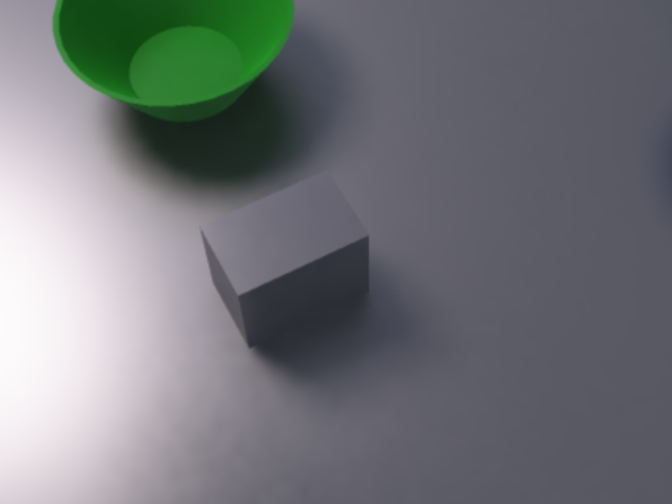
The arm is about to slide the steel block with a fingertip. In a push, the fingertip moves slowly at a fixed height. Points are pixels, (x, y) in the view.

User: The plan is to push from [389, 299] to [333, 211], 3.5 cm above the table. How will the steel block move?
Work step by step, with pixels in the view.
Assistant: In the view, it goes mostly up.
The center of mass is at [287, 260]. Projected to the push's height, it's at [286, 254].
The push's line passes right of the center of mass.
Pushing up, right of the center of mass, turns it counterclockwise.
Answer: It slides, and turns counterclockwise by about 45° (seen from above).
